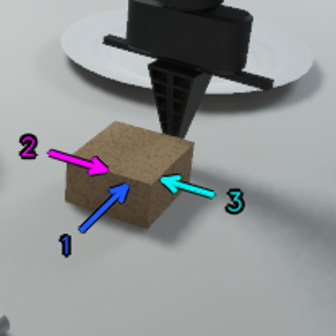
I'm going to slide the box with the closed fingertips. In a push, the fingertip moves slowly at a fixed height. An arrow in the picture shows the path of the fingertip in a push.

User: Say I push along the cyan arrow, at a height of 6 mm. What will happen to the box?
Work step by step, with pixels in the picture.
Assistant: The push goes from (212, 194) to (164, 180).
In the picture, it goes mostly left.
The center of mass is at (130, 171). Projected to the push's height, it's at (129, 184).
The push's line passes above the center of mass.
Pushing left, above the center of mass, turns it counterclockwise.
Answer: It slides, and turns counterclockwise by about 15° (seen from above).
